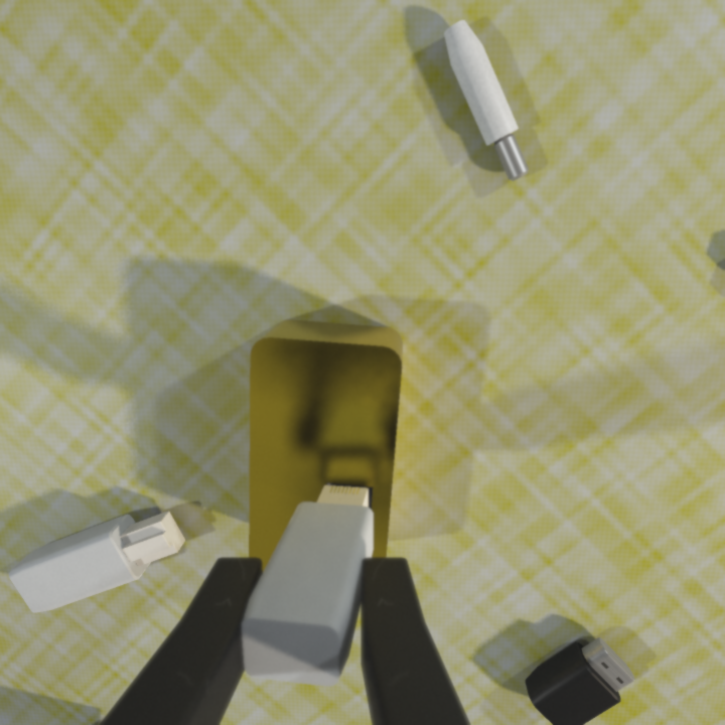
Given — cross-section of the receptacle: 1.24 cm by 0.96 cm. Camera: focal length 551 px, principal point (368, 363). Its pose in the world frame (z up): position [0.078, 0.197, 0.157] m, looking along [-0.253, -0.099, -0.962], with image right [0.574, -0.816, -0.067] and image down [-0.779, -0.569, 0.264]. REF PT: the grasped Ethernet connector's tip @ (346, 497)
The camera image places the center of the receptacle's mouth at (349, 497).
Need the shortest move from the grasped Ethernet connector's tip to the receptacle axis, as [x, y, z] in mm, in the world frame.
[-0.5, -1.0, 0.0]

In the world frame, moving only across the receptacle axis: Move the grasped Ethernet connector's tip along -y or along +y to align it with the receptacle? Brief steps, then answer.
Move right ≈ 0.7 mm, along [0.41, -0.91, 0.00]
Move to the far side ≈ 0.8 mm, along [-0.91, -0.41, 0.00]
y: 0.7 × -0.91 + 0.8 × -0.41 = -1.0 mm
So: -y

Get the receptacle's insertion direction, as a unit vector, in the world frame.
[0.00, 0.00, -1.00]

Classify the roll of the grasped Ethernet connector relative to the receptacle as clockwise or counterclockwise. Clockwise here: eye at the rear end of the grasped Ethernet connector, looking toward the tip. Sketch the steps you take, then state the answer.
Across its tip, its midline runs from (325, 496) to (368, 499)
Matched to the receptacle, that would run from (325, 494) to (367, 500)
So it's rolled about 4° counterclockwise
So: Counterclockwise

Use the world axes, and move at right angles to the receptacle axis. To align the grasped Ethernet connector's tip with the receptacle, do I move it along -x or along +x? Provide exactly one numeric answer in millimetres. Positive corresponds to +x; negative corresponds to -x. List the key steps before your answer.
Move right ≈ 0.7 mm, along [0.41, -0.91, 0.00]
Move to the far side ≈ 0.8 mm, along [-0.91, -0.41, 0.00]
x: 0.7 × 0.41 + 0.8 × -0.91 = -0.4 mm
So: -0.4

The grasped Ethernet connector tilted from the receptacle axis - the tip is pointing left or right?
Right

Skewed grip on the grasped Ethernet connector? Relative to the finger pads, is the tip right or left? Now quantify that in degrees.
Right, 8°

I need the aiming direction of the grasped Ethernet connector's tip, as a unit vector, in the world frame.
[0.03, -0.06, -1.00]

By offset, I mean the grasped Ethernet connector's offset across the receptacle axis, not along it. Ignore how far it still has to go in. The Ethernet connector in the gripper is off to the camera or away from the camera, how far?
To the camera, 0.8 mm.

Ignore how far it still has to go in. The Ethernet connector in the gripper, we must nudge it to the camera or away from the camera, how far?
Away from the camera, 0.8 mm.

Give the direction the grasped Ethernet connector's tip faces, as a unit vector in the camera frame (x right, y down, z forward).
[0.14, -0.25, 0.96]

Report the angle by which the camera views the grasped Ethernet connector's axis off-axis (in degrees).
30°

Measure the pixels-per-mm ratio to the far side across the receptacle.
3.3

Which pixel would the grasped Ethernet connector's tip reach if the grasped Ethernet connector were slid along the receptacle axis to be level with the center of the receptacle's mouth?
(347, 494)
